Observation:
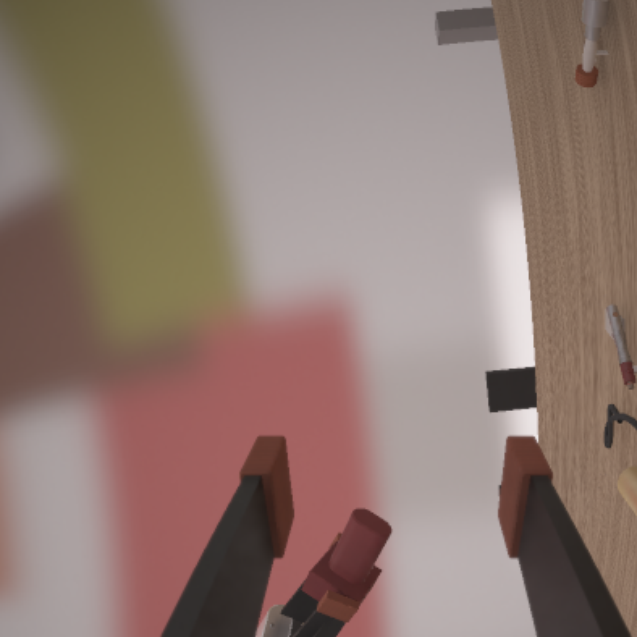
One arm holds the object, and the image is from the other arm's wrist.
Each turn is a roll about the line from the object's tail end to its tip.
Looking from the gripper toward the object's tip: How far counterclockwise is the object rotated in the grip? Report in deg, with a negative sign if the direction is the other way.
21
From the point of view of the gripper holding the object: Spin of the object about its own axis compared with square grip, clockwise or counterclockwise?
Counterclockwise
